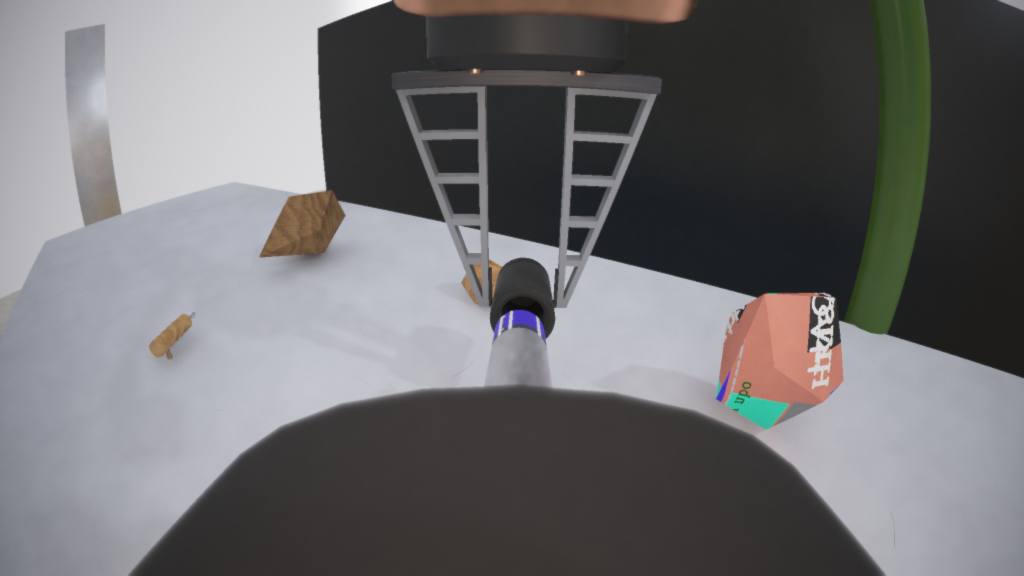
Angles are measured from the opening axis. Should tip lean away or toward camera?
toward
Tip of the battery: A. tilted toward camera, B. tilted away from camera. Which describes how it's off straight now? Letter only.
B
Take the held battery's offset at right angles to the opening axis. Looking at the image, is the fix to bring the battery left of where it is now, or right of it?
The fix is to bring it right.
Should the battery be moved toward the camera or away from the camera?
away from the camera
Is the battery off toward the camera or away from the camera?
toward the camera
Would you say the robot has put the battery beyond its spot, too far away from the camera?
No
